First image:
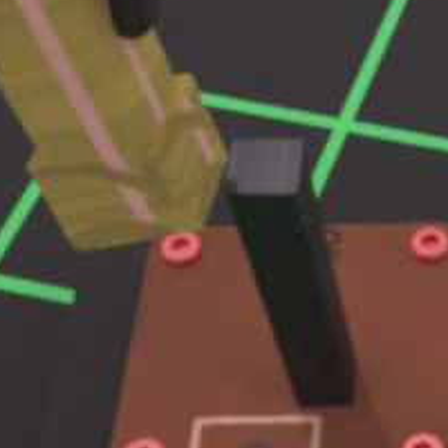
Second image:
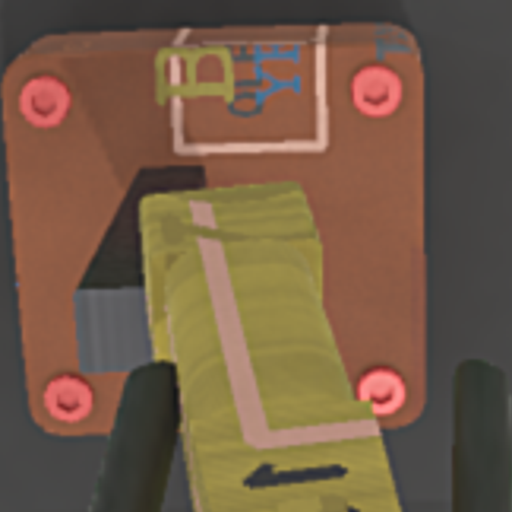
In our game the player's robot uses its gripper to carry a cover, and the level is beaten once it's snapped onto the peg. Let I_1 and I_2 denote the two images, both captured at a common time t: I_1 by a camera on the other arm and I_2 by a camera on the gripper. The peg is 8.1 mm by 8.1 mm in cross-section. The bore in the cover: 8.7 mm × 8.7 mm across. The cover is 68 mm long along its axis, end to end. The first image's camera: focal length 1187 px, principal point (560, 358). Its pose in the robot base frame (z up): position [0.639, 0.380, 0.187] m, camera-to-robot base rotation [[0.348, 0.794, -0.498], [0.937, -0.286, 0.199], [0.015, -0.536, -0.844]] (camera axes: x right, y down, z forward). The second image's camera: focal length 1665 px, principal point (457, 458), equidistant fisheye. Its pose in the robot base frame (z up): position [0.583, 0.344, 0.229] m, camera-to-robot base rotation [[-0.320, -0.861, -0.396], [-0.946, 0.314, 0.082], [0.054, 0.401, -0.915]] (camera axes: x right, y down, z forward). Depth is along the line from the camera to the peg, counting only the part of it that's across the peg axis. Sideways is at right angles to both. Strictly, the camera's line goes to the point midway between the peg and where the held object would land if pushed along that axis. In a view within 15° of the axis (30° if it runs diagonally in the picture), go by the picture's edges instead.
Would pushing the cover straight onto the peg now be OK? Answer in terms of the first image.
Not yet. Tilt the cover's tail end 5° right and 17° towards the camera, pivoting on its leading end. Shift the cover 12.4 mm right and 3.3 mm away from the camera. Then slide it straight on.

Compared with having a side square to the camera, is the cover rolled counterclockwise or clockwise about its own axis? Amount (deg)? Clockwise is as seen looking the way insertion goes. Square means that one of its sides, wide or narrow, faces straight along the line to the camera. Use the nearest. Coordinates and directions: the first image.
28° clockwise

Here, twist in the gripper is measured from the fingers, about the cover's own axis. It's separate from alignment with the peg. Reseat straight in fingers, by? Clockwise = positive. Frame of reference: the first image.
-3°

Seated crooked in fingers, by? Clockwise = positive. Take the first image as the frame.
+3°

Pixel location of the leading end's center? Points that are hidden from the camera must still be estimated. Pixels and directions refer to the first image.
(154, 202)

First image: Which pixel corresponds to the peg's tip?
(264, 166)

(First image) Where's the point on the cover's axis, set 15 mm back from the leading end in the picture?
(91, 79)

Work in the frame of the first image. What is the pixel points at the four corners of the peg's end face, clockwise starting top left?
(232, 139), (303, 138), (297, 193), (223, 194)

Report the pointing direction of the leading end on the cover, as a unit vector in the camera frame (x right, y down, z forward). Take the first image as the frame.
[0.18, 0.71, 0.68]

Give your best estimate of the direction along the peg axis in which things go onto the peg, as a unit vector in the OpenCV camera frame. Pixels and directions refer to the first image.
[-0.02, 0.54, 0.84]

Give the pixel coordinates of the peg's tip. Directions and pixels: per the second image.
(119, 330)

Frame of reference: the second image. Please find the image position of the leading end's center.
(223, 257)

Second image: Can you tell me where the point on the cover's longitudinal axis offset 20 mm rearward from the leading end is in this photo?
(255, 386)

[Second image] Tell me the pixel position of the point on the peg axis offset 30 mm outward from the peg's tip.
(66, 463)

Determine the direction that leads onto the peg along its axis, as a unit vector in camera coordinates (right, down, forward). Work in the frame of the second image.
[-0.05, -0.40, 0.91]

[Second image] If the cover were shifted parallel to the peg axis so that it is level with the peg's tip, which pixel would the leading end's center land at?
(226, 247)

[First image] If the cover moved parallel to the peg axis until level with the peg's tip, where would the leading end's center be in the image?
(161, 220)

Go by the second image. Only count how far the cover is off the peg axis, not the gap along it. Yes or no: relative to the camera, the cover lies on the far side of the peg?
No

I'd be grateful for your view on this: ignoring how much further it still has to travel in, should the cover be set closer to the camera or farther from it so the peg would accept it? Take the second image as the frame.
farther
